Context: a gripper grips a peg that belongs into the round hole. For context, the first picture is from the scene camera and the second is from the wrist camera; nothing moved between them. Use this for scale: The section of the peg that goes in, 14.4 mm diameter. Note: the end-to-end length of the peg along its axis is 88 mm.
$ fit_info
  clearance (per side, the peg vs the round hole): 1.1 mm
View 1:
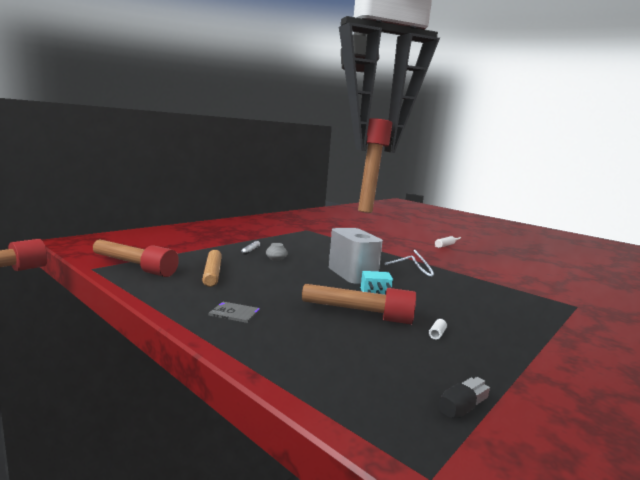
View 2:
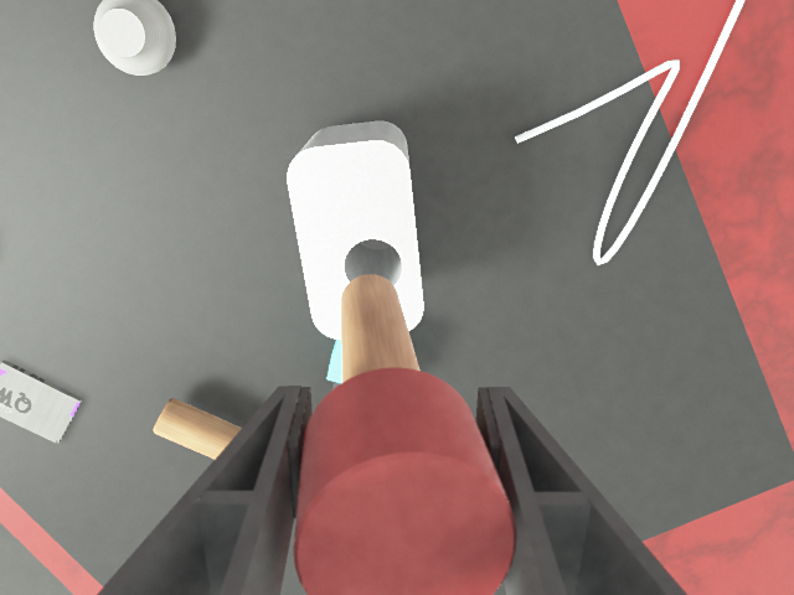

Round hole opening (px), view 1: (362, 236)
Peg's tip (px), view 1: (365, 211)
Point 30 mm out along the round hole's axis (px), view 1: (365, 206)
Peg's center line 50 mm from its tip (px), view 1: (372, 161)
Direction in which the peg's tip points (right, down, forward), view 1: [-0.14, 0.98, 0.15]
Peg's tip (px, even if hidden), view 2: (369, 300)
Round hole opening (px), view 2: (373, 266)
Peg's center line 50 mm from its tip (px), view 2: (383, 394)
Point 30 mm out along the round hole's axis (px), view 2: (368, 309)
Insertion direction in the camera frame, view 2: [0.00, -0.39, 0.92]
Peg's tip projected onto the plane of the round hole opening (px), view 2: (373, 266)
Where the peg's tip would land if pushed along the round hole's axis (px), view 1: (362, 236)
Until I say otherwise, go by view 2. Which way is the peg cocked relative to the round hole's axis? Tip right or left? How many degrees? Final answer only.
Left, 5 degrees
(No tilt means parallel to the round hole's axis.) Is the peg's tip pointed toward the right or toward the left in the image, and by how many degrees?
Toward the left, 5°
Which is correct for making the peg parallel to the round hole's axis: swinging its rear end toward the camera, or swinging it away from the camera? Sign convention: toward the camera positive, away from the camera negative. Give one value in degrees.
-5
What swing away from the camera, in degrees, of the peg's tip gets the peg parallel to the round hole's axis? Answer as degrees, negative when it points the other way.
-5
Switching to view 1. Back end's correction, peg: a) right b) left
b
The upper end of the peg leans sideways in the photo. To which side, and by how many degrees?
Right, 3°
